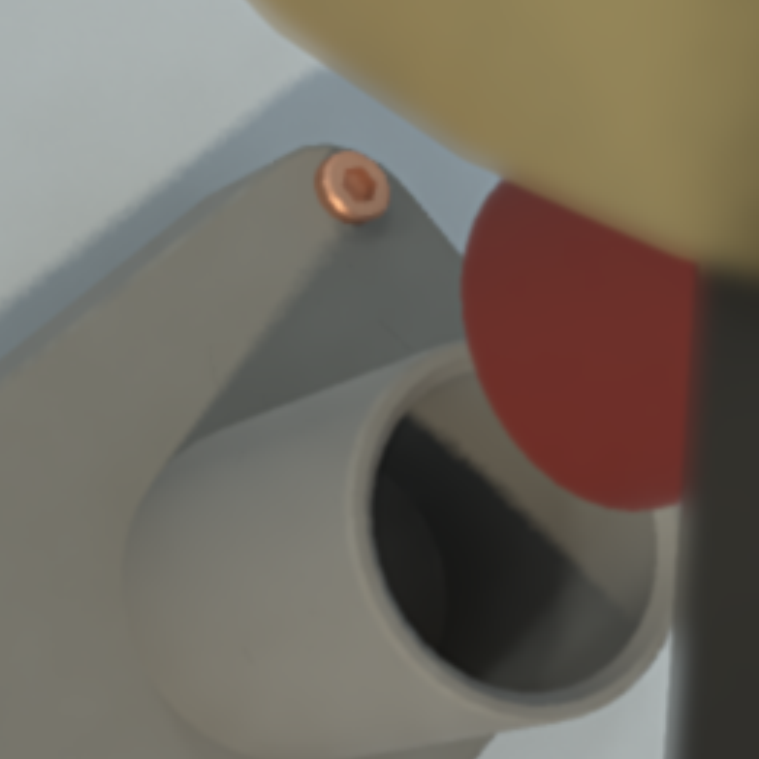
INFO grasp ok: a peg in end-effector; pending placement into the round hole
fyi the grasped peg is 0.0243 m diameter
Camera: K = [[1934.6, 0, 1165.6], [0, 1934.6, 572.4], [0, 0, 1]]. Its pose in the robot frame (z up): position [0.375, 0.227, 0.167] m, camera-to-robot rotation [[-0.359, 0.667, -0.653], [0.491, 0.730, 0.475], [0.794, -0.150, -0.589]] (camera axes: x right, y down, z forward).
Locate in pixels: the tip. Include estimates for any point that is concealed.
(592, 338)
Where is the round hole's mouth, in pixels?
(532, 527)
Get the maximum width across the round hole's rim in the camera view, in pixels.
332
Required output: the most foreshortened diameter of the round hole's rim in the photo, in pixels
276
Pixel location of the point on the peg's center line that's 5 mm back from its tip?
(644, 322)
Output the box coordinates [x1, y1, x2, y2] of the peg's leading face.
[467, 190, 702, 486]
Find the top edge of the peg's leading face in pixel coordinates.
(544, 190)
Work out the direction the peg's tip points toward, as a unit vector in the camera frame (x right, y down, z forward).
[-0.84, 0.14, 0.52]
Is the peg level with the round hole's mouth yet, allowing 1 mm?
no
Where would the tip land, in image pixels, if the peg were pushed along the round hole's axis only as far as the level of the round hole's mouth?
(452, 388)
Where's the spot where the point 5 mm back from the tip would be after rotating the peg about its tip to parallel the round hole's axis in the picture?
(639, 321)
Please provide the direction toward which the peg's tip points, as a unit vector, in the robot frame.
[0.06, -0.07, -1.00]
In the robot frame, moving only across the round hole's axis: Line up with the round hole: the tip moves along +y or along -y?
+y
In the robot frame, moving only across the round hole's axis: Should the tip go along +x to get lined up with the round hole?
yes
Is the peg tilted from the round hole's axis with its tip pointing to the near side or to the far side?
near side
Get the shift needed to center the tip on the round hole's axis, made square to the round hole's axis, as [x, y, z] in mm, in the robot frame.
[2.7, 11.3, 0.0]
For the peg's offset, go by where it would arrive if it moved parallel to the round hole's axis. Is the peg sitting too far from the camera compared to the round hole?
No
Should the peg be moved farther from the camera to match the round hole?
Yes
